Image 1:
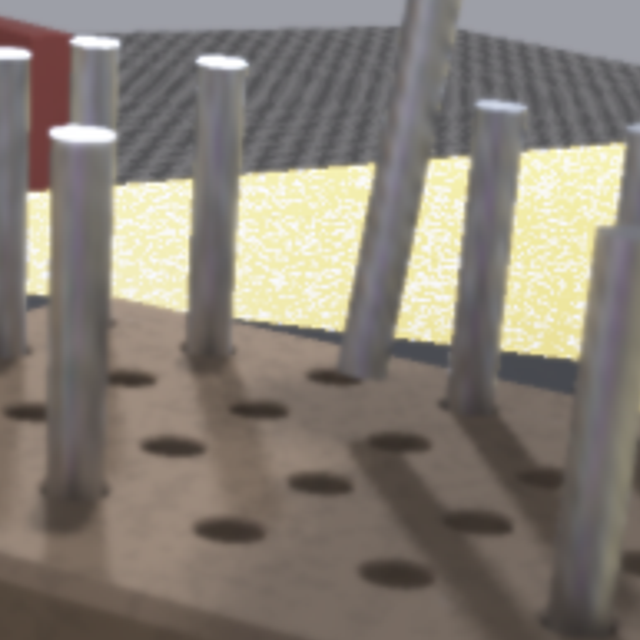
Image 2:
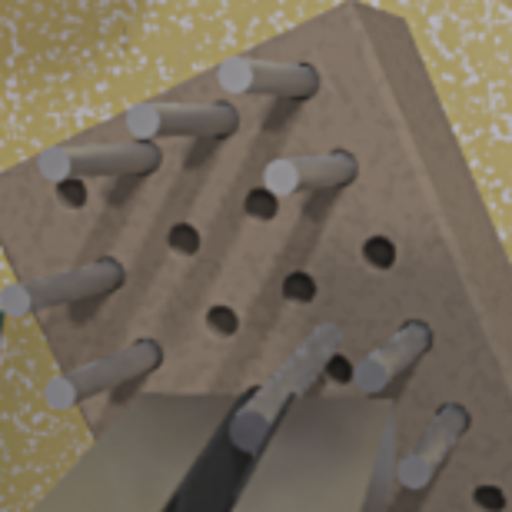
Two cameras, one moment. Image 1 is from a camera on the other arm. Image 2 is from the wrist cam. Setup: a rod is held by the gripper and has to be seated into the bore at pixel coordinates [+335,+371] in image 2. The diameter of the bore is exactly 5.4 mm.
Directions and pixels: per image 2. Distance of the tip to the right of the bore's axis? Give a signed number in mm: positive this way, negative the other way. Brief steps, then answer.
Tip at [327, 337], bore at [335, 371]
Gap along the axis ≈ 4.4 mm
Pushed straight in, it lands at [335, 332]
Its miss has a component of 1.3 px right
Scale that way ≈ 6.15 px/mm
Offset = 1.3 / 6.15 = 0.2 mm
Answer: +0.2
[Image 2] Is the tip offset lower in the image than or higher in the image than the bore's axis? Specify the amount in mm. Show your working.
Tip at [327, 337], bore at [335, 371]
Gap along the axis ≈ 4.4 mm
Pushed straight in, it lands at [335, 332]
Its miss has a component of 39.0 px toward the top of the picture
Scale that way ≈ 6.24 px/mm
Offset = 39.0 / 6.24 = 6.2 mm
Answer: 6.2 mm higher
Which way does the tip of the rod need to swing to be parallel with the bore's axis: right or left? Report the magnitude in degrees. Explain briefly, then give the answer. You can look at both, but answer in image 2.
Tip at [327, 337]
50 mm back along its center line: [257, 423]
If it were straight, that would be at [195, 420]
The difference has a component of 60.3 px right
At about 8.61 px/mm, that's 60.3 / 8.61 = 7.0 mm
Its rear end leans asin(7.0 / 50) = 8° that way, so its tip points left
Answer: 8° right
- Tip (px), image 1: [361, 373]
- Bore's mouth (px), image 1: [400, 442]
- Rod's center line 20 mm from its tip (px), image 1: [406, 142]
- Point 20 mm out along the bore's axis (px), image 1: [421, 209]
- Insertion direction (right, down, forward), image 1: [-0.08, 0.91, 0.42]
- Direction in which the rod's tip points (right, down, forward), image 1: [-0.19, 0.92, 0.33]
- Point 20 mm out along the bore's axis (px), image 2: [294, 401]
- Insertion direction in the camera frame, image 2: [0.16, -0.19, 0.97]
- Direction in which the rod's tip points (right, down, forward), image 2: [0.02, -0.19, 0.98]
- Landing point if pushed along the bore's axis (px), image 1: [357, 421]
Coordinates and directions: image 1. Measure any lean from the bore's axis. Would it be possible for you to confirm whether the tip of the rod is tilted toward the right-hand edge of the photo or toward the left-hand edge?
It is tilted toward the left-hand edge.
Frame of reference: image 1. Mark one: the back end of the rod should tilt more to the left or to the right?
left
